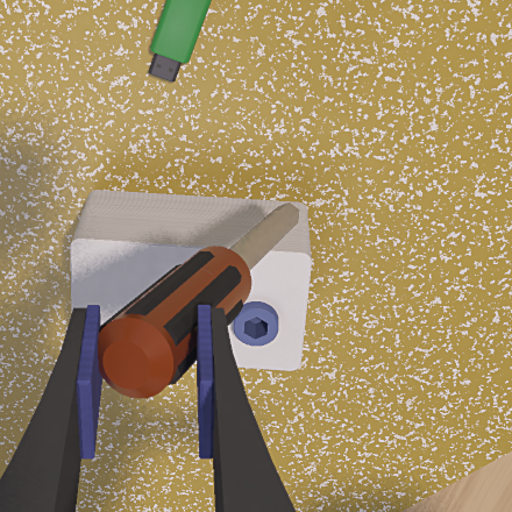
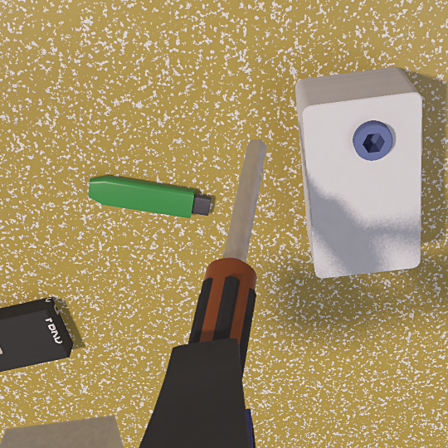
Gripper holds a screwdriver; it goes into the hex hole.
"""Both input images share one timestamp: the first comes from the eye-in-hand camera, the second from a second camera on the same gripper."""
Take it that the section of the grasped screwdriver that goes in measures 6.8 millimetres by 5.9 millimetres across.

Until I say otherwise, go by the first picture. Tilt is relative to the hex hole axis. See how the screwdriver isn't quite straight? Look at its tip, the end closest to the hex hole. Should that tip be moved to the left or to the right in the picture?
Left

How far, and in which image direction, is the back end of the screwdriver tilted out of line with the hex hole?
16° to the left

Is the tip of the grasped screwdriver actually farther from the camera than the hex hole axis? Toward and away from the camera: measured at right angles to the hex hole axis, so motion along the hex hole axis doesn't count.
no

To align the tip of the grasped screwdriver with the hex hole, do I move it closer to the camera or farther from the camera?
farther

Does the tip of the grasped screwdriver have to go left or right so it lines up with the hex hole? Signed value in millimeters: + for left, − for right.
9

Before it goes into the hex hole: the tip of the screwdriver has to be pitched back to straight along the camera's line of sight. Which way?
Toward the lens

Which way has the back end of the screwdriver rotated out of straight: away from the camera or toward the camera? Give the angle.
Toward the camera, 13°
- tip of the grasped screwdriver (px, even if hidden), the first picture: (288, 214)
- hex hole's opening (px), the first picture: (255, 328)
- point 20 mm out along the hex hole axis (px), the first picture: (255, 369)
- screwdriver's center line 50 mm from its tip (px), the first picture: (230, 268)
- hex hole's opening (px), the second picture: (373, 143)
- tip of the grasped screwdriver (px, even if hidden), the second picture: (257, 145)
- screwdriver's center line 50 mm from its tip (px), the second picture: (235, 255)
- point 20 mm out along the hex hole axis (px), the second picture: (384, 165)
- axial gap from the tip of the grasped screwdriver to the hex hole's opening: 5 mm
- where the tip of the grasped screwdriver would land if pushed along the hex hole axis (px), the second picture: (256, 140)
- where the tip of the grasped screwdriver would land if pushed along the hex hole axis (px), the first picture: (288, 206)

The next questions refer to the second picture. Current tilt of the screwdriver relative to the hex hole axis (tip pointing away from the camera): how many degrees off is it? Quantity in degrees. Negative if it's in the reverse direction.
-15
